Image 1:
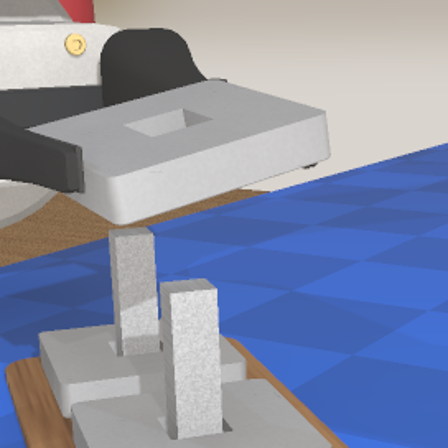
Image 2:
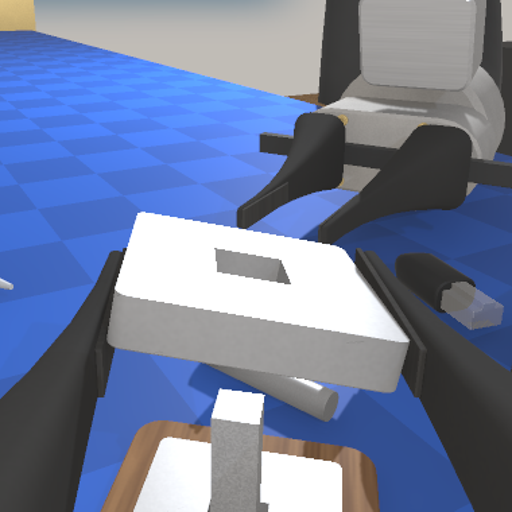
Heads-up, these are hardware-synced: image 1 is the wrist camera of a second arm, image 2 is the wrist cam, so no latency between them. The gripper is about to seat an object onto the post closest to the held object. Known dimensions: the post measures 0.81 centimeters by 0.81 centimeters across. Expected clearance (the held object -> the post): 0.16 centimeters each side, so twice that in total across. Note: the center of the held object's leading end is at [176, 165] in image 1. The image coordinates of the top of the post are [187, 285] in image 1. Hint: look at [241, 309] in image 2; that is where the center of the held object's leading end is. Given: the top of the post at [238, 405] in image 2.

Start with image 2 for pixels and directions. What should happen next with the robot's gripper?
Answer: Tilt the object's tail end 10.2° left and 5.9° towards the camera, pivoting on its bottom. Twist it 12.5° clockwise, as seen from its tail end. Shift the object 3 mm away from the camera. Then push it straight on.
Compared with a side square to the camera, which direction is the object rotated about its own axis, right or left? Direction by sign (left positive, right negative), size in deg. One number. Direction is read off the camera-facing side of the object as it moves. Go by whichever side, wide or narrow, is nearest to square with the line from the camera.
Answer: -9.7
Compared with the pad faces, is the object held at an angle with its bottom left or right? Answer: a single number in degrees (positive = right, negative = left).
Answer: -10.5
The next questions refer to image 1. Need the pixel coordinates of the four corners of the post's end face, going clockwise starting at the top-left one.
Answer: [159, 282], [204, 278], [217, 288], [170, 293]
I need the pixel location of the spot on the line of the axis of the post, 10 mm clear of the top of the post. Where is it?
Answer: [185, 228]
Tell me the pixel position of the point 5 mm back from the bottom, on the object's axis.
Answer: [170, 137]
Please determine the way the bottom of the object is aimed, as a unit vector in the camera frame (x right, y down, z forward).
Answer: [0.12, 0.88, 0.47]
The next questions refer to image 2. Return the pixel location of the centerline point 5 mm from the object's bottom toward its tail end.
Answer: [247, 280]
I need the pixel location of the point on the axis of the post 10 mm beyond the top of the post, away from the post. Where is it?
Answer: [239, 356]
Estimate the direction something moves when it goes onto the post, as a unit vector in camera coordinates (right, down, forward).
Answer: [0.00, 0.95, 0.31]
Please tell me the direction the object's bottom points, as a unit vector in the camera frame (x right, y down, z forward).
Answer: [-0.18, 0.96, 0.23]
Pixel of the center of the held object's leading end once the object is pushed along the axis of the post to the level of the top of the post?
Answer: [238, 415]
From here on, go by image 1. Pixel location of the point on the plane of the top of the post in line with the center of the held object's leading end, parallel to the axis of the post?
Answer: [182, 282]
